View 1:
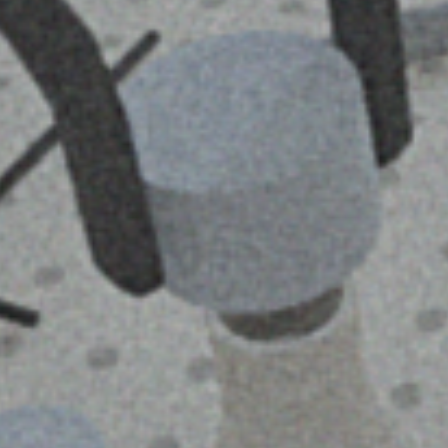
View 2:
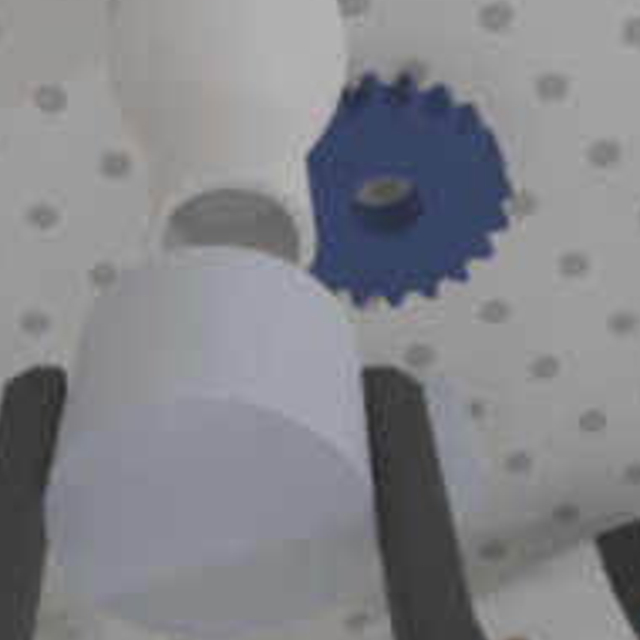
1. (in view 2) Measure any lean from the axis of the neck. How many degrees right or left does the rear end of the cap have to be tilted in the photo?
3° right.
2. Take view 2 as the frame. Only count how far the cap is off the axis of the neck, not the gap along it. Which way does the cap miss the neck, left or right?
left
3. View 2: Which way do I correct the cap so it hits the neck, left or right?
right
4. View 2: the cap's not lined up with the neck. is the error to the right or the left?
to the left
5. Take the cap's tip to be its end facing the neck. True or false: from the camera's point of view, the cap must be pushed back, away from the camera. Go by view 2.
False
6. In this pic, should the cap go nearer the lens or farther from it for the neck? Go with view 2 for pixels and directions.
Nearer
